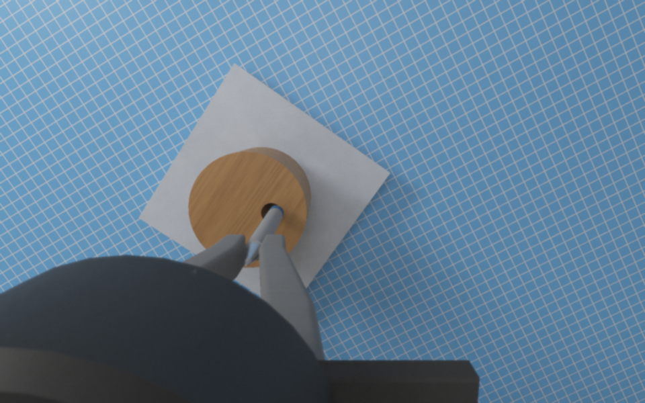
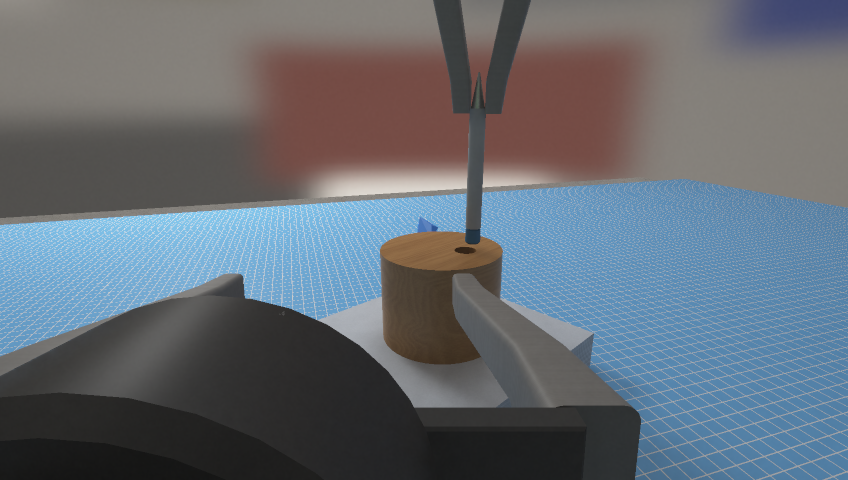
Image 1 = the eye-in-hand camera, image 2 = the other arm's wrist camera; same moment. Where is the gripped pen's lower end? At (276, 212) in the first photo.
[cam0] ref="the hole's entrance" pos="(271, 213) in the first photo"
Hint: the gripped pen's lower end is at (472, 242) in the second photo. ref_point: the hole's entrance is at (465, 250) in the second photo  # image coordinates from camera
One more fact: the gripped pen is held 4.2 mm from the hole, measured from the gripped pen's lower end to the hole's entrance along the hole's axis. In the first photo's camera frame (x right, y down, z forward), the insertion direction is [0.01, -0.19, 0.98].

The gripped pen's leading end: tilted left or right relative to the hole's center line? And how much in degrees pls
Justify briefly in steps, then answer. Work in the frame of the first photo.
Leading end at (276, 212)
50 mm back along its center line: (263, 235)
If it were straight, that would be at (262, 235)
The difference has a component of 1.0 px right
At about 2.2 px/mm, that's 1.0 / 2.2 = 0.5 mm
Its back end leans asin(0.5 / 50) = 1° that way, so its leading end points left
Answer: 1° left
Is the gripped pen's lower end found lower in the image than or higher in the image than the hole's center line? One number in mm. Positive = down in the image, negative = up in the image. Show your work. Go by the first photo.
Leading end at (276, 212), hole at (271, 213)
Gap along the axis ≈ 4.2 mm
Pushed straight in, it lands at (277, 210)
Its miss has a component of 2.5 px up in the image
Scale that way ≈ 1.67 px/mm
Offset = 2.5 / 1.67 = 1.5 mm
Answer: -1.5
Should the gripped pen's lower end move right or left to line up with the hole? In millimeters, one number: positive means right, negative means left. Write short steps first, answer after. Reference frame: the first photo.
Leading end at (276, 212), hole at (271, 213)
Gap along the axis ≈ 4.2 mm
Pushed straight in, it lands at (277, 210)
Its miss has a component of 6.4 px right
Scale that way ≈ 1.7 px/mm
Offset = 6.4 / 1.7 = 3.8 mm
Answer: -3.8
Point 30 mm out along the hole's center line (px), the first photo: (262, 225)
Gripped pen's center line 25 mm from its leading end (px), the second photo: (474, 199)
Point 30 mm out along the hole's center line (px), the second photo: (466, 197)
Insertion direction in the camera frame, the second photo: [0.01, 0.95, 0.30]
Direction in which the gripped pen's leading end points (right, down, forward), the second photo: [0.00, 0.95, 0.30]
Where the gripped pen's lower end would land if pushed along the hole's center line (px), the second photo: (472, 249)
